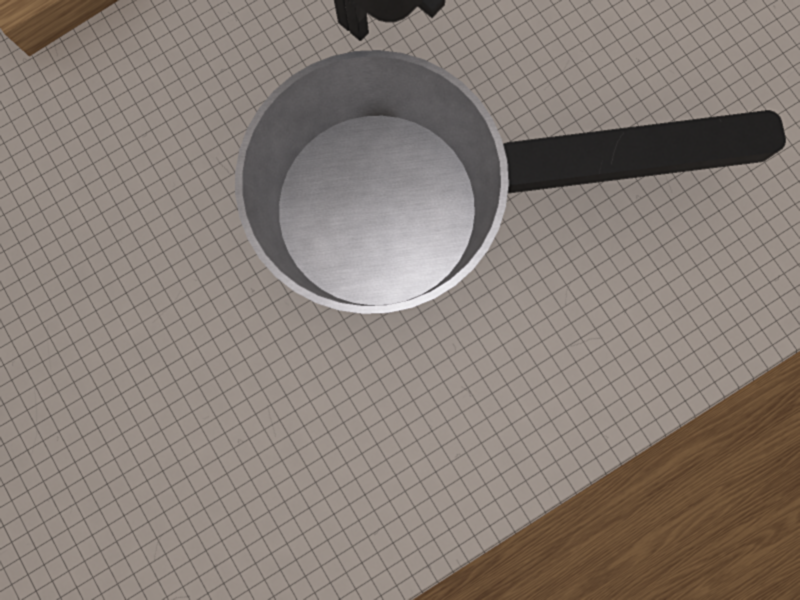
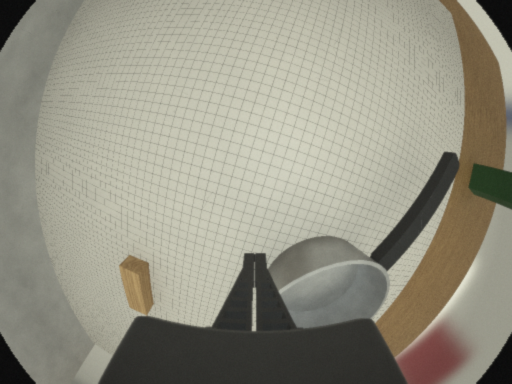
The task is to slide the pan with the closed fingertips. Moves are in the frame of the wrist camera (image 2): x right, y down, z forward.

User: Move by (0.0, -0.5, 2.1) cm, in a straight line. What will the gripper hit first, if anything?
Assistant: Nothing

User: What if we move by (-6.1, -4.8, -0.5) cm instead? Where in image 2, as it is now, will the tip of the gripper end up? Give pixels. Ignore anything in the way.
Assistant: (175, 196)

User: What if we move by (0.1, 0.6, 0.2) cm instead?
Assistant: (255, 263)
